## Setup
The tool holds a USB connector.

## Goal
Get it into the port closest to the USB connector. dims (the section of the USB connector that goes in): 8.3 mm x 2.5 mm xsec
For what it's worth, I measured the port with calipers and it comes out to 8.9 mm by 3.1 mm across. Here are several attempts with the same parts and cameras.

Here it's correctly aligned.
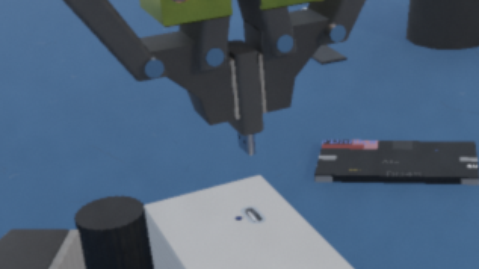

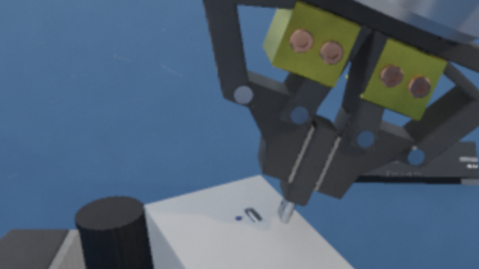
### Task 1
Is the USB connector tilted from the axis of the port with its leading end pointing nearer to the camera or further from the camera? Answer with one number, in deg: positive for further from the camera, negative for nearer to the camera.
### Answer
-7
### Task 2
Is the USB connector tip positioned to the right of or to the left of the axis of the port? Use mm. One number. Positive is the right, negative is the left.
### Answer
8.1
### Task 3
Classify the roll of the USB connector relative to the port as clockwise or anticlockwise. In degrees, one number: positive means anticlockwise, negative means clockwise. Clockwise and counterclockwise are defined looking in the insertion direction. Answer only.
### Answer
-17
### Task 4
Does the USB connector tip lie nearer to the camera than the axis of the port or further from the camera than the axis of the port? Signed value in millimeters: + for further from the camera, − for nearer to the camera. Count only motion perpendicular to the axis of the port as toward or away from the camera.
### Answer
-8.5
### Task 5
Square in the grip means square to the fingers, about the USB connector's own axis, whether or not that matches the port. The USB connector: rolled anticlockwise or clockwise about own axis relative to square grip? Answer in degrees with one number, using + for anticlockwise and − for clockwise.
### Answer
0
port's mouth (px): (253, 214)
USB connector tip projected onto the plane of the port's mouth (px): (283, 227)

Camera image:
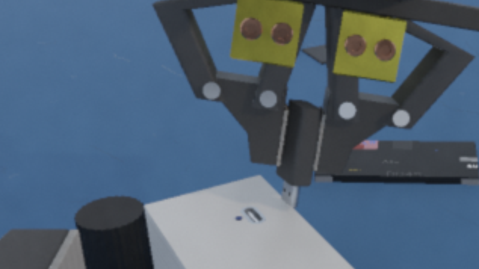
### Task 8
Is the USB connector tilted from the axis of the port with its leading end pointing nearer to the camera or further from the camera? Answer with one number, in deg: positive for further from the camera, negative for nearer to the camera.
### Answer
-11
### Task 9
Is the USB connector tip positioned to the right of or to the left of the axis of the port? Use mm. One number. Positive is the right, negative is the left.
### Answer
10.5
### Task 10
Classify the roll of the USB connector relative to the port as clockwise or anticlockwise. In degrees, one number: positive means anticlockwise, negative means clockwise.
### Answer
-2
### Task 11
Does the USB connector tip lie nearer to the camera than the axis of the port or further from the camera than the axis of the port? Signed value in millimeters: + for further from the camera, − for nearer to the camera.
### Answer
2.9
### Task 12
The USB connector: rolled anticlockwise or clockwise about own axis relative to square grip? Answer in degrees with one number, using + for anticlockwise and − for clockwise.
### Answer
20
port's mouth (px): (253, 214)
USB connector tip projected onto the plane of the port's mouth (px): (289, 206)

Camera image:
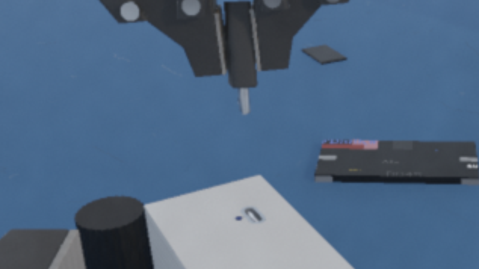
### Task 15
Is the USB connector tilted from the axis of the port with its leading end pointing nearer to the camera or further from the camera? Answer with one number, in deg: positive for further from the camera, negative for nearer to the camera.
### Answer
-15
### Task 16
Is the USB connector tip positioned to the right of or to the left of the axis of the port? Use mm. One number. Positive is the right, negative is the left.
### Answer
0.3
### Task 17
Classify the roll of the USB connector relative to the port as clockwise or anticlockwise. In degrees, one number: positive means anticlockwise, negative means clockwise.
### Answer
-14
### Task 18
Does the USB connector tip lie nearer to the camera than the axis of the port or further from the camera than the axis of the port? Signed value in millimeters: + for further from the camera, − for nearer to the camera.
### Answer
2.7
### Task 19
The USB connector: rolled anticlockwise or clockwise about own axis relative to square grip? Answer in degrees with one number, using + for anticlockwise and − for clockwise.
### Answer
10
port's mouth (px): (253, 214)
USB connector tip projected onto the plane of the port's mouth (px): (253, 210)
